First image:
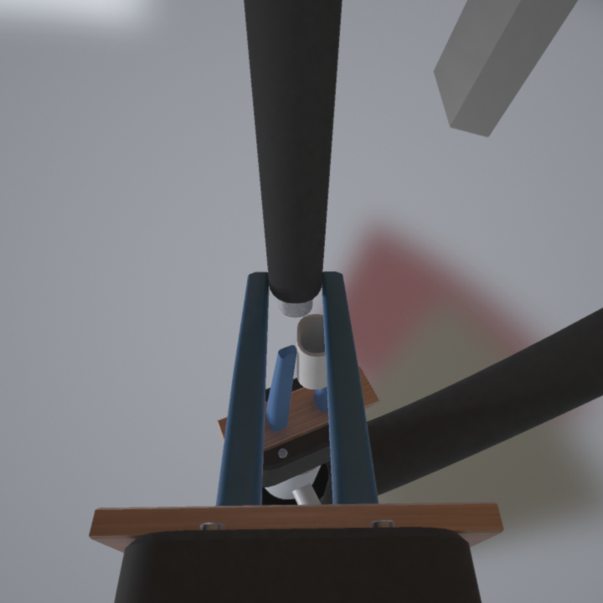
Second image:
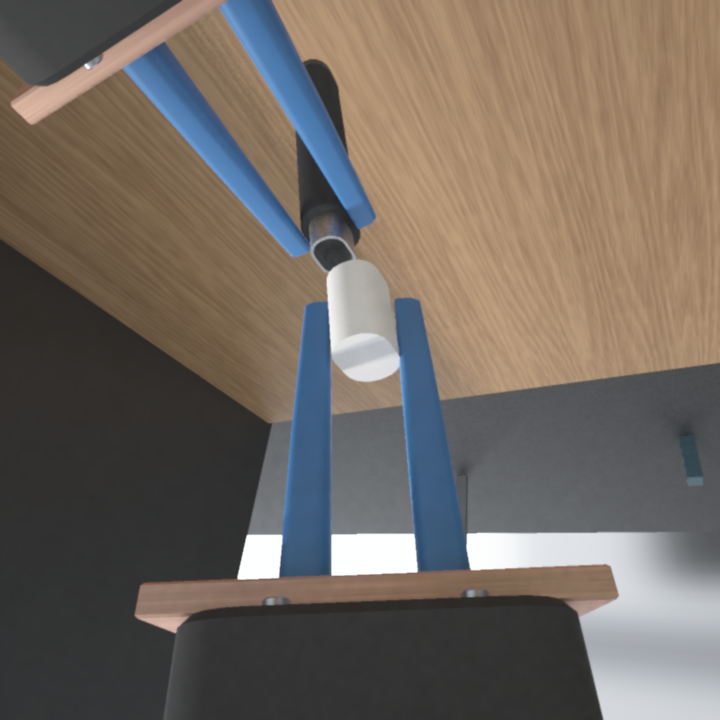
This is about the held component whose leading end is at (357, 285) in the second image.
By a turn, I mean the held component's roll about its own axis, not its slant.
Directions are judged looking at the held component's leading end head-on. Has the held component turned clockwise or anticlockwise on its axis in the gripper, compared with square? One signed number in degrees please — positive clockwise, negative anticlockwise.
24.5
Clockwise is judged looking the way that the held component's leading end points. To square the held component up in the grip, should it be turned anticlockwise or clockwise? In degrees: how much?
24.5° clockwise
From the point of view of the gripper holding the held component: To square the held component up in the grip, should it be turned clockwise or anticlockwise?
Clockwise
